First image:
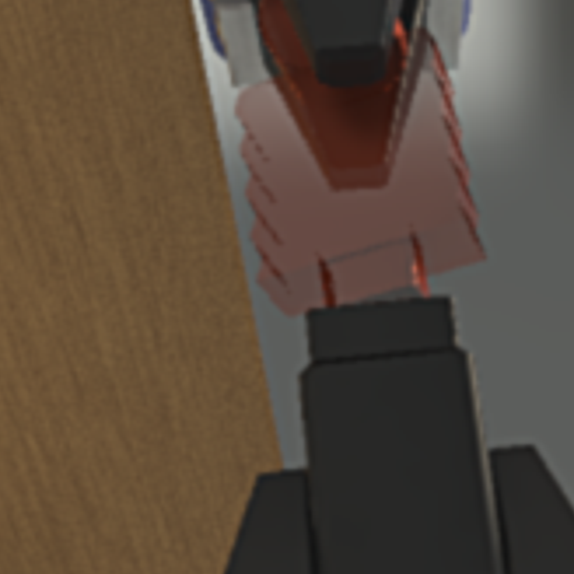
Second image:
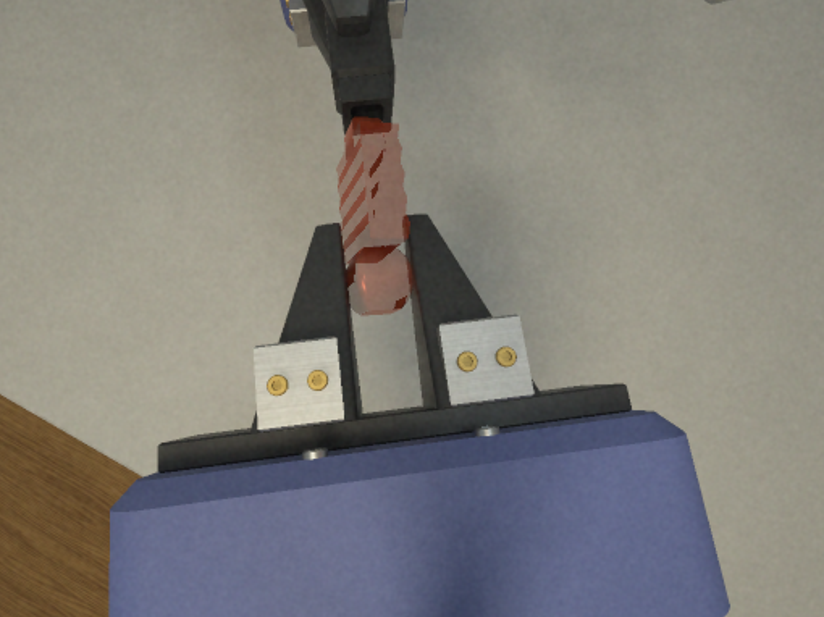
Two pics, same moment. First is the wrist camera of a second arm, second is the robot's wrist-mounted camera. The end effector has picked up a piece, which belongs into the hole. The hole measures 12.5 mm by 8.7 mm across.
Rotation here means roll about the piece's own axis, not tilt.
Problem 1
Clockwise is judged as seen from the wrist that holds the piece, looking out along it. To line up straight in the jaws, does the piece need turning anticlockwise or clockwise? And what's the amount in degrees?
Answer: 16° anticlockwise
